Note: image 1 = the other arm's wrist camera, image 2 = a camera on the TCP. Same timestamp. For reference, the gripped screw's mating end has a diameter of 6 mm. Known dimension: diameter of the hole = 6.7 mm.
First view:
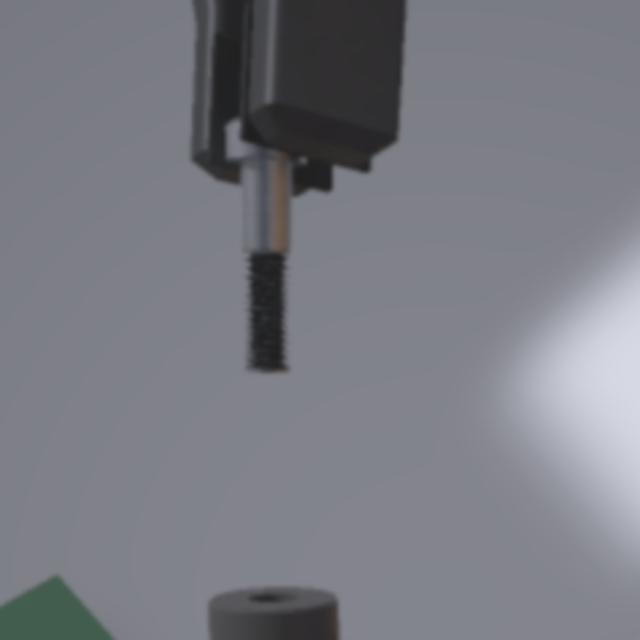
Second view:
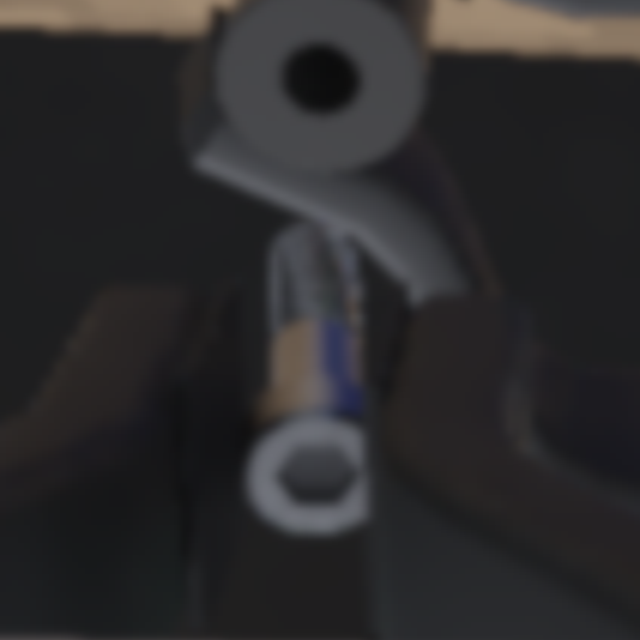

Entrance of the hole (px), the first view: (273, 597)
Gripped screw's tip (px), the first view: (267, 371)
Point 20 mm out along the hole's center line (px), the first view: (268, 444)
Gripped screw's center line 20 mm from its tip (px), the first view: (266, 199)
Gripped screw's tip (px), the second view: (314, 255)
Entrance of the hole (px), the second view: (320, 79)
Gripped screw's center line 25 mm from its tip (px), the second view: (316, 447)
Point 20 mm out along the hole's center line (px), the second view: (298, 189)
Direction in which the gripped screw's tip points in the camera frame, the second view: [-0.15, -0.47, 0.87]
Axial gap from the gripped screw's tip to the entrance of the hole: 29 mm
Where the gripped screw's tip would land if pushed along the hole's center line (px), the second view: (344, 87)
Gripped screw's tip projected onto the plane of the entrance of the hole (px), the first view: (274, 600)
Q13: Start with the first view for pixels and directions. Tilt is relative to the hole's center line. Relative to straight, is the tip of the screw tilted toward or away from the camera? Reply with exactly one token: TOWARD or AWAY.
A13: AWAY
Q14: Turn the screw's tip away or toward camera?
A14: toward
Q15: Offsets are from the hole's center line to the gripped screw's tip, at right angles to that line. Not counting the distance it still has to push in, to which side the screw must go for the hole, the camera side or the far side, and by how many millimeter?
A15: To the far side, 2 mm.
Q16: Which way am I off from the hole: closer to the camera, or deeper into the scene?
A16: Closer to the camera.
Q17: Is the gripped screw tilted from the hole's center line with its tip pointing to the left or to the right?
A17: Left
